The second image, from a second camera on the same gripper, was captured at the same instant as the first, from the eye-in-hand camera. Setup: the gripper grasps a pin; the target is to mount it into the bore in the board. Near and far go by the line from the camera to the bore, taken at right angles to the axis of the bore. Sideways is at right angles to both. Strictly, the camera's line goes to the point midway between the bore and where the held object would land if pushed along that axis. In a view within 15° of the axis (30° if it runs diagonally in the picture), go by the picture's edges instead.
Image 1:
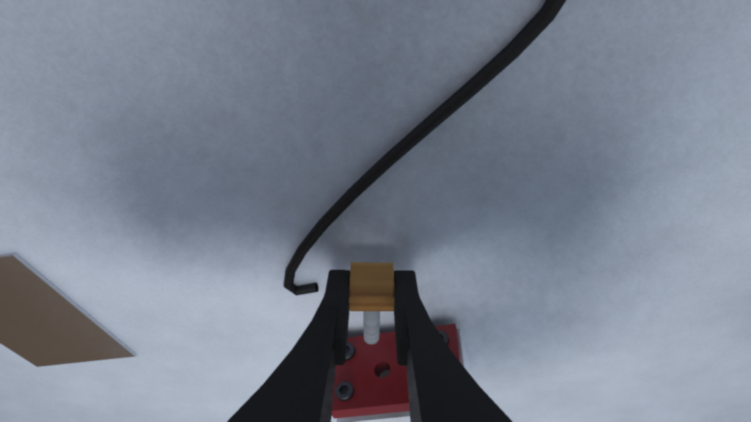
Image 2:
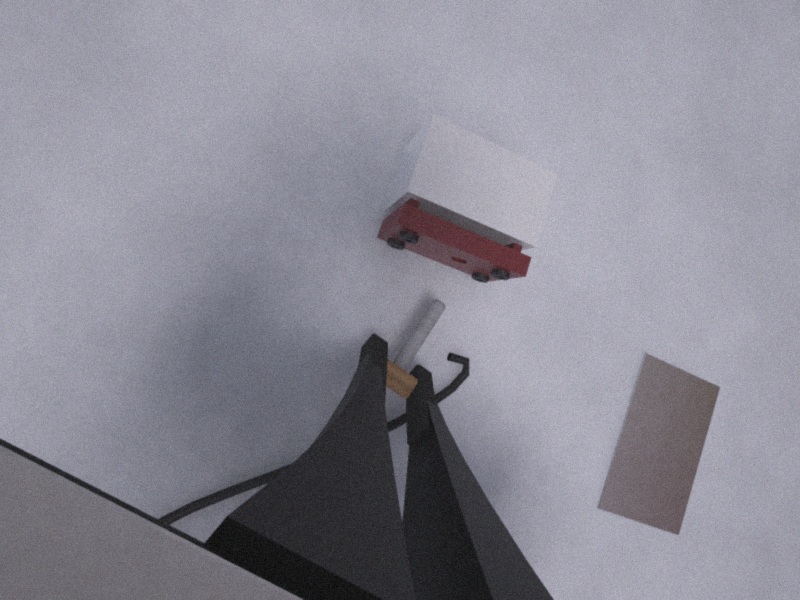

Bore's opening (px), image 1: (382, 369)
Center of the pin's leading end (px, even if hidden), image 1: (371, 338)
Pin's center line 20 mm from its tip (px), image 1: (371, 302)
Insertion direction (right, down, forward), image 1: [0.26, 0.65, 0.72]
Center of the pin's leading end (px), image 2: (440, 302)
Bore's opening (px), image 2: (458, 260)
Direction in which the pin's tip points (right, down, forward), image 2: [0.54, -0.82, 0.18]
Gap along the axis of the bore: 14.0 mm
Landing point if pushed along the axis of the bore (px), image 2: (453, 261)
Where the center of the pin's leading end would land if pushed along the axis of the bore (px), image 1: (383, 358)
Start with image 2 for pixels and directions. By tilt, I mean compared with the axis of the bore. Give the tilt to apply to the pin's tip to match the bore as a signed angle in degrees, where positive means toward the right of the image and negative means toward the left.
-15°
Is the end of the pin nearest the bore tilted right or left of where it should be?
right
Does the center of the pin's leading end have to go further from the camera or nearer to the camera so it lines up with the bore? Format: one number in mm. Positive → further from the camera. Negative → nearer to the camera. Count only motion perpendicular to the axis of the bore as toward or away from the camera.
-3.4
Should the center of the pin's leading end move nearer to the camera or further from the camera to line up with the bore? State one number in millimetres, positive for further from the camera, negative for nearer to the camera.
-3.4
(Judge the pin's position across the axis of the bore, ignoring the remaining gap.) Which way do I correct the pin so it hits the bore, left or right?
right
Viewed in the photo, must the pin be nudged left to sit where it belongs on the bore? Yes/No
No
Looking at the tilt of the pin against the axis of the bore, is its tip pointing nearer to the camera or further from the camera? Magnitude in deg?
6 degrees further
